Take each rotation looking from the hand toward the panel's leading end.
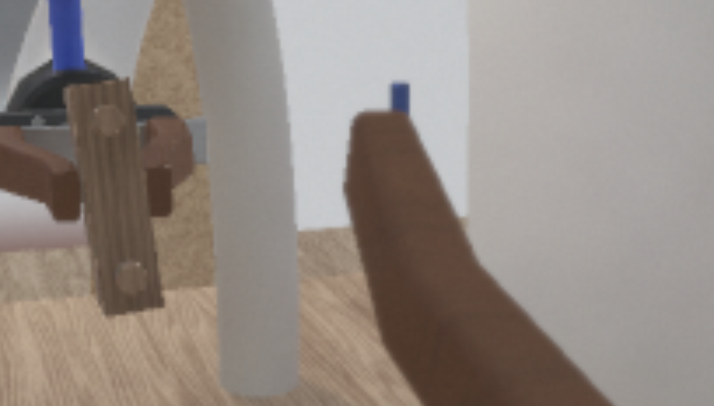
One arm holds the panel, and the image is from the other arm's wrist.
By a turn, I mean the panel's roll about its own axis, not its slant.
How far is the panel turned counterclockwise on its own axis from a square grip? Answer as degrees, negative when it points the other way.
-6

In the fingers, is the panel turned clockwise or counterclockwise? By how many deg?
Clockwise, 6°
